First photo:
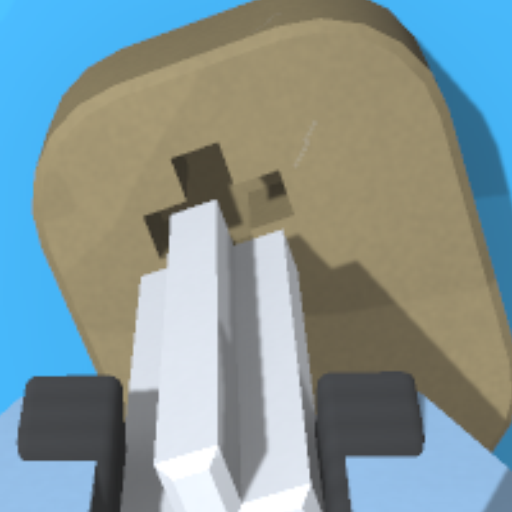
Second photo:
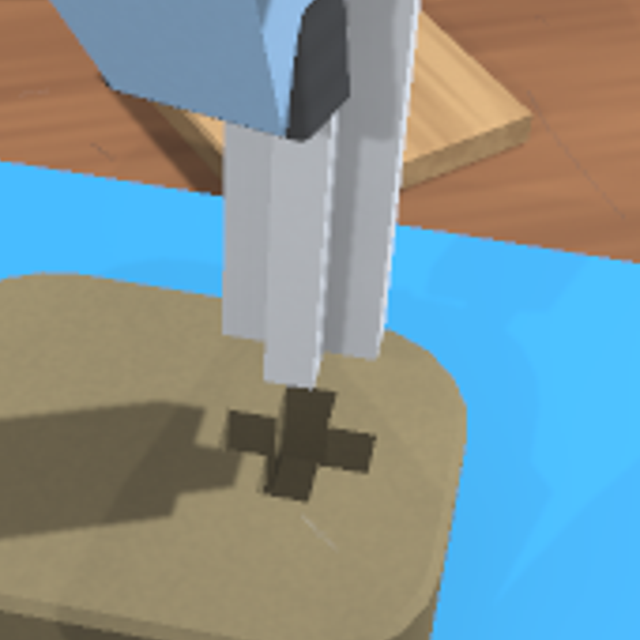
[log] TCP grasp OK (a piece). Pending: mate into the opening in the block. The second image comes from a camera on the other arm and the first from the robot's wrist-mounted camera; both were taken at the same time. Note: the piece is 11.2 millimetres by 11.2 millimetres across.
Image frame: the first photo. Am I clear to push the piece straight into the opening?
Yes. It's lined up and straight, so push it straight in.
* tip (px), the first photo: (219, 269)
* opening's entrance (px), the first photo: (218, 215)
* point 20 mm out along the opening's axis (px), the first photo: (219, 319)
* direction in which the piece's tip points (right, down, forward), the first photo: [0.01, -0.51, 0.86]
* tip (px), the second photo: (303, 338)
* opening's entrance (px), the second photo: (297, 441)
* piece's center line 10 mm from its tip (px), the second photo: (309, 233)
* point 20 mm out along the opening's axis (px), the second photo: (309, 246)
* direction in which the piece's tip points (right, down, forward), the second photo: [-0.03, 0.64, 0.77]
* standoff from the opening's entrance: 11.2 mm
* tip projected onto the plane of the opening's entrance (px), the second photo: (297, 441)
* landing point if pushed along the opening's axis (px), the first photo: (218, 215)
